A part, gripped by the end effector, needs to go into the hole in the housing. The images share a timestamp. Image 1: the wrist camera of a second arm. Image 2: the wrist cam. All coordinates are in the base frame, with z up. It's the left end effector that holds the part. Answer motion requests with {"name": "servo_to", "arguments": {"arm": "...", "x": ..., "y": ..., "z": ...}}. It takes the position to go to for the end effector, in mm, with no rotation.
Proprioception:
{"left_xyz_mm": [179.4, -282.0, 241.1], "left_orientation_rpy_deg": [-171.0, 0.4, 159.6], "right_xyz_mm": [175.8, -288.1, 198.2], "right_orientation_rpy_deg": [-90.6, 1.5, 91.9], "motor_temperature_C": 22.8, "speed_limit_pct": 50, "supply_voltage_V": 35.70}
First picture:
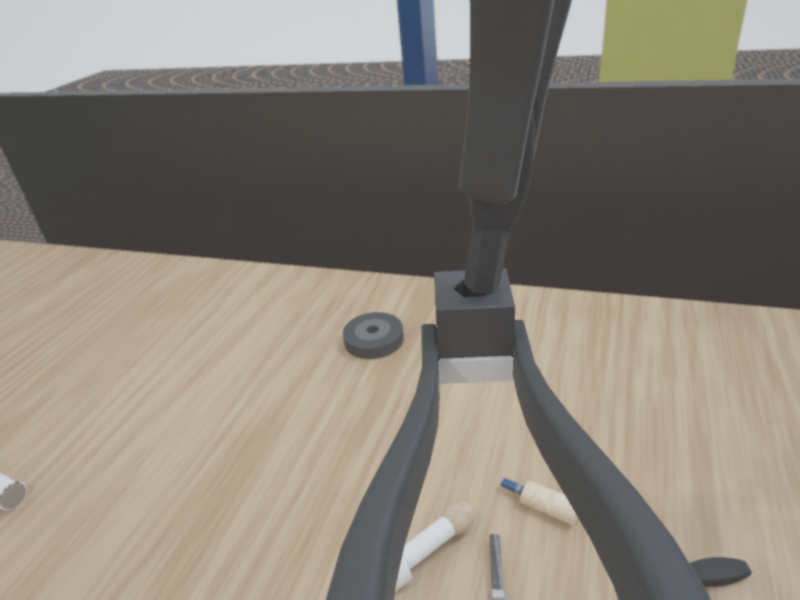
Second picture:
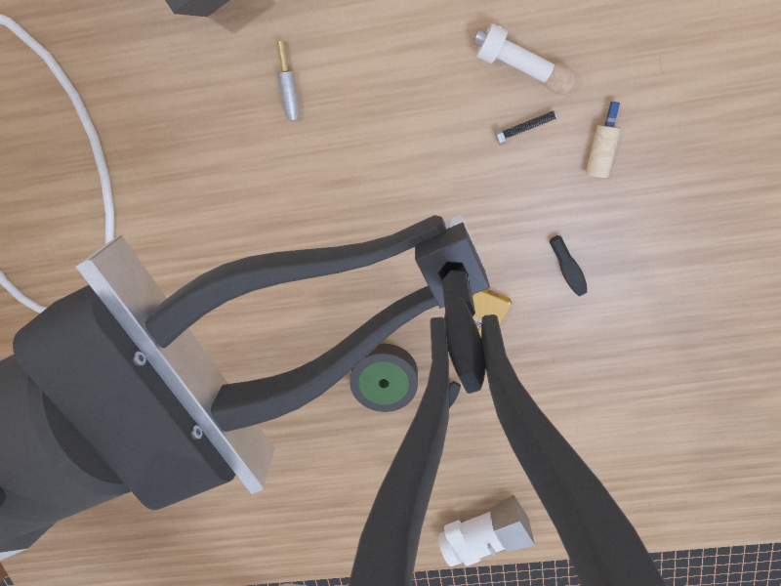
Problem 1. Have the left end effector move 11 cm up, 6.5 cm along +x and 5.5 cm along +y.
{"name": "servo_to", "arguments": {"arm": "left", "x": 244.4, "y": -227.0, "z": 351.1}}
